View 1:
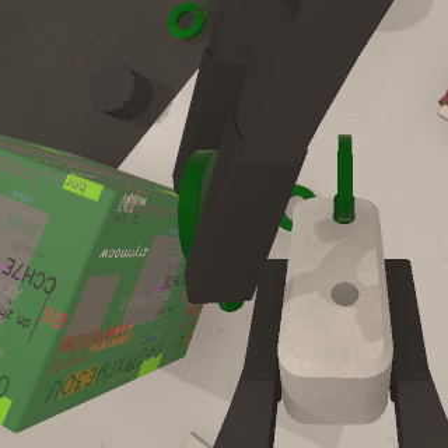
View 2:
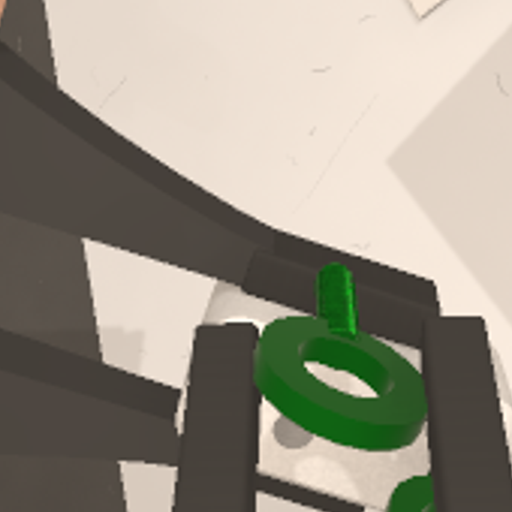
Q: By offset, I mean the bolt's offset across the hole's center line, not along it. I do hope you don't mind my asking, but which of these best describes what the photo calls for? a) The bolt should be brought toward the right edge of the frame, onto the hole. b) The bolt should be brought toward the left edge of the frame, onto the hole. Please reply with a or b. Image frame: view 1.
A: a
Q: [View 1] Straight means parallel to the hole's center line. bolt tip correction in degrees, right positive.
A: -2.8
